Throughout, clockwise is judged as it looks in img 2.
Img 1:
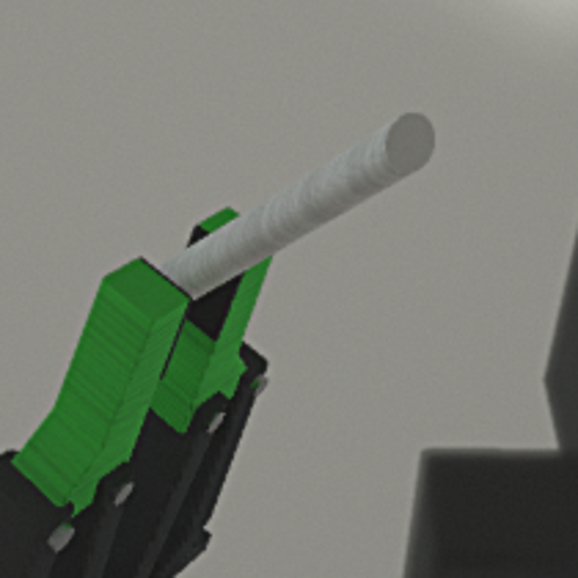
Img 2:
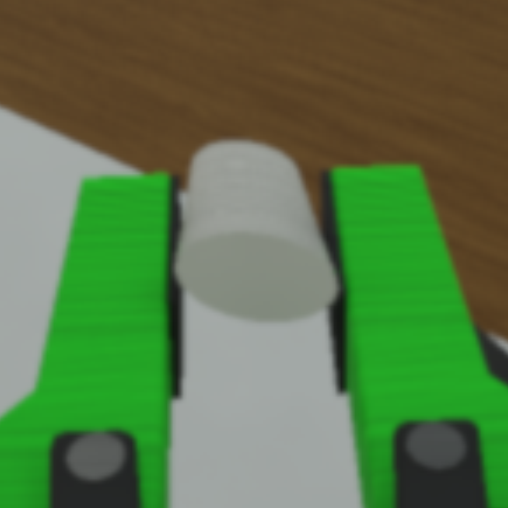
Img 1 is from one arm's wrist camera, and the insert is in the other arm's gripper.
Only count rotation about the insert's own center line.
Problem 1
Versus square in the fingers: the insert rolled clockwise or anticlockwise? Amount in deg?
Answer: Clockwise, 10°

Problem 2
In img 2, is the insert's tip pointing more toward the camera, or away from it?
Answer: Away
